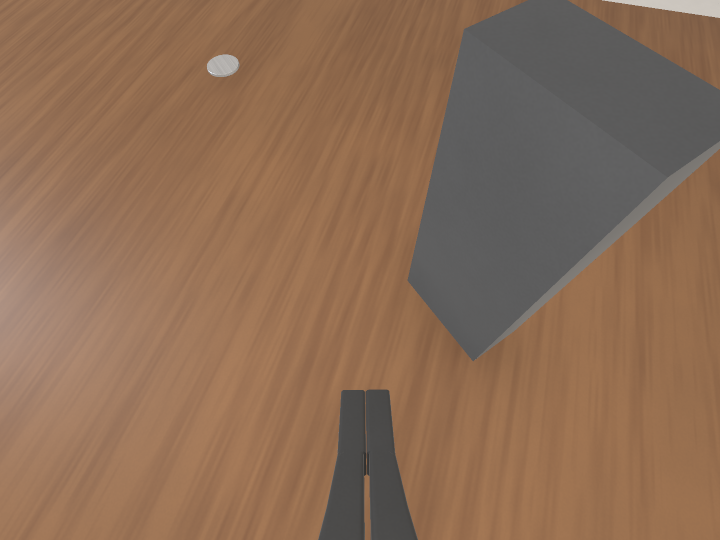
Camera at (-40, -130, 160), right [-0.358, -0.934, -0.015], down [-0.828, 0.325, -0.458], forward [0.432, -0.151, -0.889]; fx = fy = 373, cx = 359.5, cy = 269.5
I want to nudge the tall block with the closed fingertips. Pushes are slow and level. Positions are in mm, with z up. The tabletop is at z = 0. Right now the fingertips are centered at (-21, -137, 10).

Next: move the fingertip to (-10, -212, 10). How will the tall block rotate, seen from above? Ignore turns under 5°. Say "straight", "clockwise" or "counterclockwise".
counterclockwise

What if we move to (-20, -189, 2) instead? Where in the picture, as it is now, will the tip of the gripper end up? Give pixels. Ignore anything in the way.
(478, 357)

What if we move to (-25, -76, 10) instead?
(208, 478)

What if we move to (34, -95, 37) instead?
(202, 286)

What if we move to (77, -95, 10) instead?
(208, 234)

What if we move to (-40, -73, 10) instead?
(207, 529)
